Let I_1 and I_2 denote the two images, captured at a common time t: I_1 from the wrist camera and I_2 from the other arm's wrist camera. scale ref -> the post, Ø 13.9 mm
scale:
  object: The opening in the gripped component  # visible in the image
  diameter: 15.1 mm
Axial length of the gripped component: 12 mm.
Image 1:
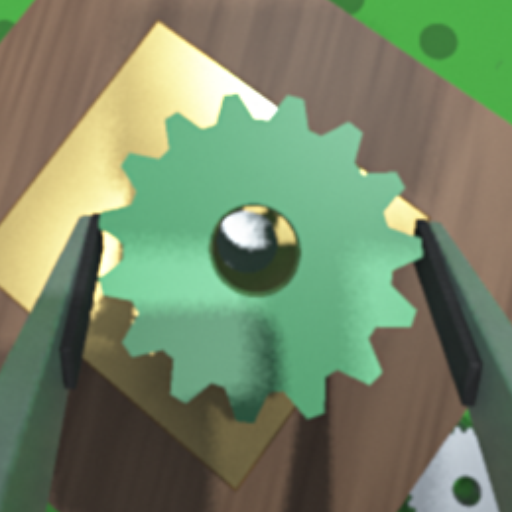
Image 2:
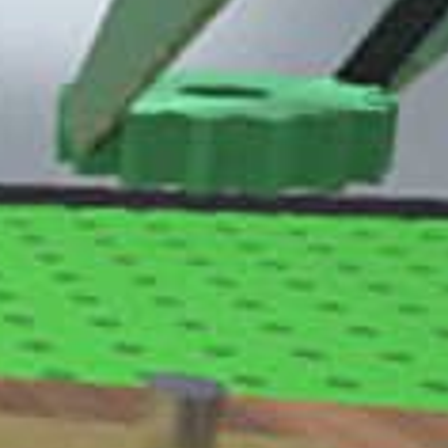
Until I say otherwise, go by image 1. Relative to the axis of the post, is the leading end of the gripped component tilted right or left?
Right
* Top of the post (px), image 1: (247,241)
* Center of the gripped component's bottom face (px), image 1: (254,248)
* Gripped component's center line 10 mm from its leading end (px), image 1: (254,249)
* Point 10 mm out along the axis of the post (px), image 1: (248,243)
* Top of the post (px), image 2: (187,384)
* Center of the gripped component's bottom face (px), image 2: (218,162)
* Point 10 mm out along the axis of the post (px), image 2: (195,329)
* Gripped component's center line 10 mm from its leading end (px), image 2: (223,102)
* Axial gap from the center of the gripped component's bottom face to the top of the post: 38.9 mm
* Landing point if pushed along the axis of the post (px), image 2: (187,384)
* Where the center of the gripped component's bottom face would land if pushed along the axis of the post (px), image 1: (247,241)
